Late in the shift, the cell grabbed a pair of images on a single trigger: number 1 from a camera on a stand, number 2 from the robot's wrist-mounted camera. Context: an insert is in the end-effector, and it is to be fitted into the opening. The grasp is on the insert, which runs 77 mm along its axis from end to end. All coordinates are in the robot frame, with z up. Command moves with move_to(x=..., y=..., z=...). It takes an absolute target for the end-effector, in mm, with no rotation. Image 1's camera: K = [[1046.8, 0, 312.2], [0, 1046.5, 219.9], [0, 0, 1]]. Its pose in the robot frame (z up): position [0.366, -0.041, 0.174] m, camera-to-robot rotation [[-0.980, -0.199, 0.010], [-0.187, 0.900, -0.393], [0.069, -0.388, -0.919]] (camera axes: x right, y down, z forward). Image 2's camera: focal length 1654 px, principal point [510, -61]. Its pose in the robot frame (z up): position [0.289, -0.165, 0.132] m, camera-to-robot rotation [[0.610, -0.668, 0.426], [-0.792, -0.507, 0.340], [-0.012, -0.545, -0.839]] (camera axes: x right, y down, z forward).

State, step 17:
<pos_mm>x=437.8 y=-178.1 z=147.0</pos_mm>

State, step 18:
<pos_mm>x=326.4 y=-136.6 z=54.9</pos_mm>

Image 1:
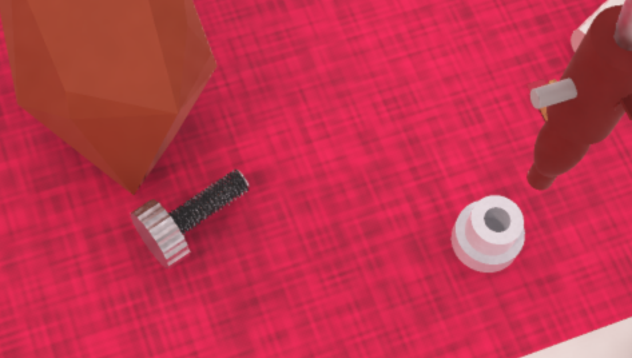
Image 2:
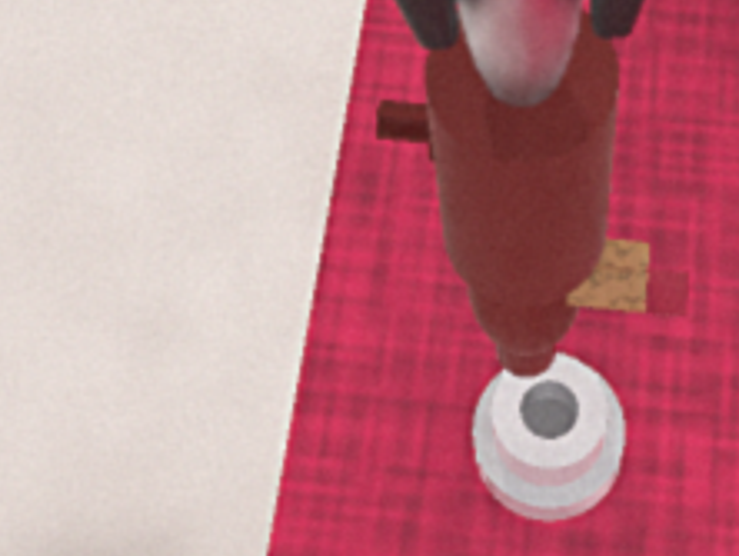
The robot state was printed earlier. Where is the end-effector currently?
x=326.4 y=-136.6 z=54.9
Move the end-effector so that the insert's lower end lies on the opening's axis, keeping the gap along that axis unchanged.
move_to(x=329.3, y=-137.1, z=54.9)
